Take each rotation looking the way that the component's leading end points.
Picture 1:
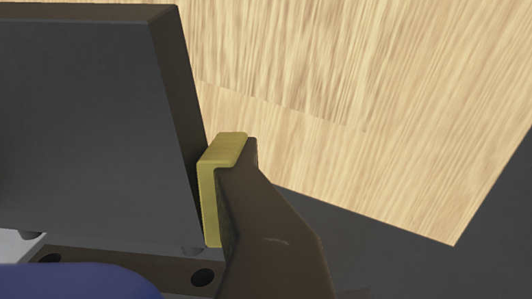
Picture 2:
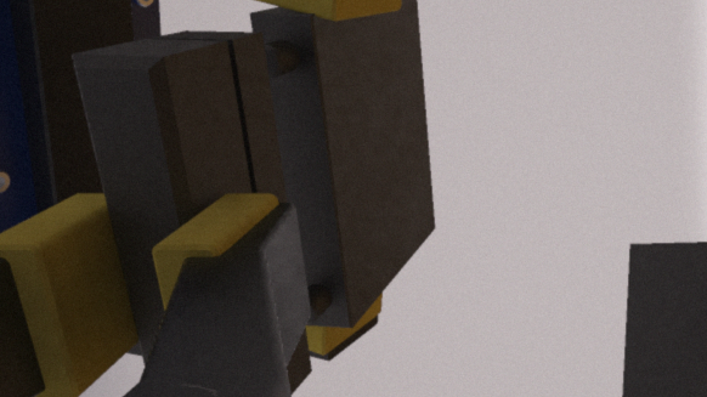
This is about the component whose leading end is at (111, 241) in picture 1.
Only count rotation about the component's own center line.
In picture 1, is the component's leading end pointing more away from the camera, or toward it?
away
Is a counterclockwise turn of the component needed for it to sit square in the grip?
yes
